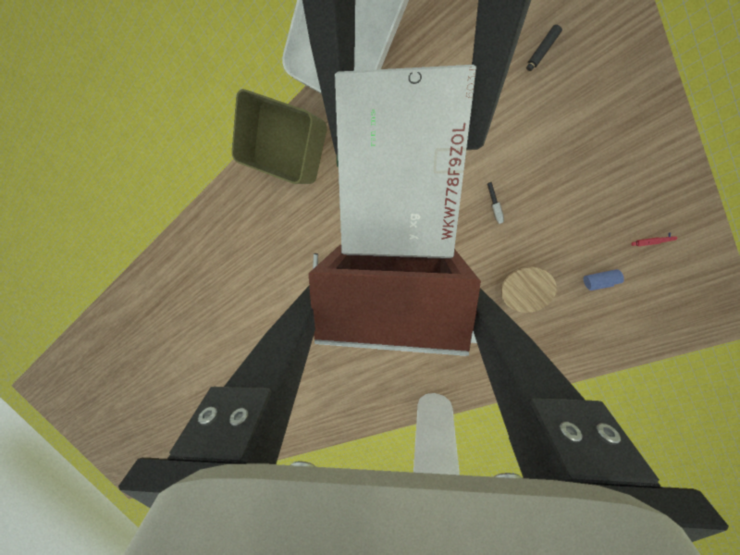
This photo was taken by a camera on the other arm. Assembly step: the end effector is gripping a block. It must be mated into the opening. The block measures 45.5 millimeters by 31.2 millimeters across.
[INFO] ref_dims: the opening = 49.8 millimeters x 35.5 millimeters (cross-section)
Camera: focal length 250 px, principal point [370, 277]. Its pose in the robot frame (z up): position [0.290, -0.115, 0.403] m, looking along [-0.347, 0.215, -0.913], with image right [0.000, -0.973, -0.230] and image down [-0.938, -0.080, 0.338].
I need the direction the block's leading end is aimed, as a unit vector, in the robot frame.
[-1.00, 0.00, 0.00]
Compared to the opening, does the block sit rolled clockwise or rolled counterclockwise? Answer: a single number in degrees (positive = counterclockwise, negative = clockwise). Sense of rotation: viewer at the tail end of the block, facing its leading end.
0
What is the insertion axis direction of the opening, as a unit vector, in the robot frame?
[-1.00, 0.00, 0.00]
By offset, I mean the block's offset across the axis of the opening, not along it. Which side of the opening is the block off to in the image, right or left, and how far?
Right, 1.4 mm
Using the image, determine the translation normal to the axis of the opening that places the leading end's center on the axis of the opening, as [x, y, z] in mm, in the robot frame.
[0.0, 1.3, 0.6]
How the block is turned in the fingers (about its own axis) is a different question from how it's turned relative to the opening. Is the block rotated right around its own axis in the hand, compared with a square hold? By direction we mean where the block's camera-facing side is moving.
Yes
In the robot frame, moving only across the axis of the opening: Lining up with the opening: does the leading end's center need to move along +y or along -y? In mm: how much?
+y, 1.3 mm
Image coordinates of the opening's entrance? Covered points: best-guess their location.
[393, 258]
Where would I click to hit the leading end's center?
[397, 248]
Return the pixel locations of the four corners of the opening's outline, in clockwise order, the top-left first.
[349, 247], [442, 250], [454, 272], [332, 267]
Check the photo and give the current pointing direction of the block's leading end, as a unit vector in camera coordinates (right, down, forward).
[0.00, 0.94, 0.34]
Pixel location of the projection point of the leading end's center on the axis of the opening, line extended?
[394, 248]
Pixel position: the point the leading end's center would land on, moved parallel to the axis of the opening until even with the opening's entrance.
[396, 257]
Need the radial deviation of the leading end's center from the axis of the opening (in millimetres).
1.5 mm
